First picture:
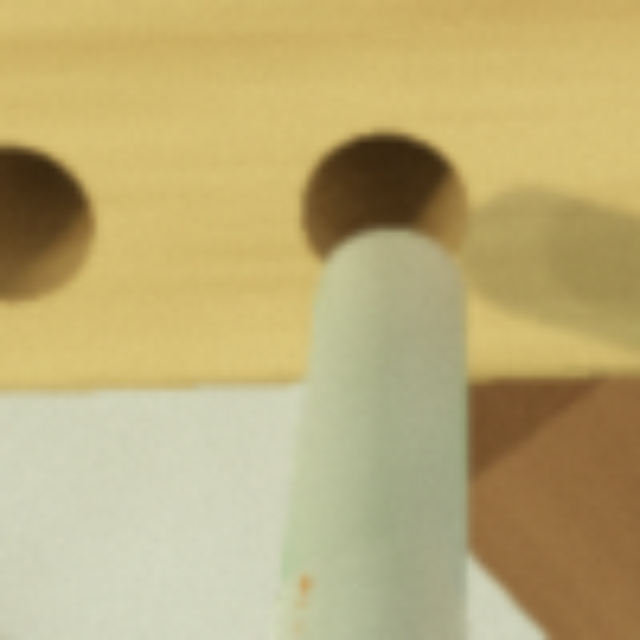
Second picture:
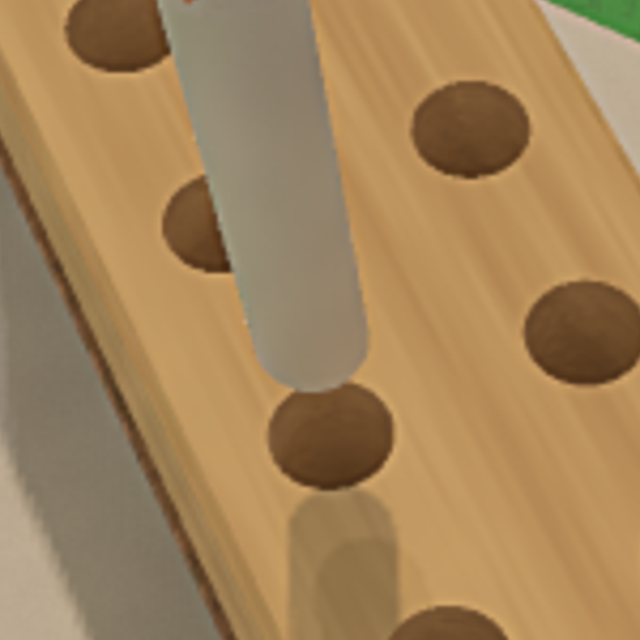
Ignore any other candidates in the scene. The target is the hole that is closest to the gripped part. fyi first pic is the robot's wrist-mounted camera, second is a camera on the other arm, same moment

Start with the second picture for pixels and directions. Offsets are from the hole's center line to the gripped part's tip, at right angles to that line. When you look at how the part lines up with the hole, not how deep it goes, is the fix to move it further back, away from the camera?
Yes
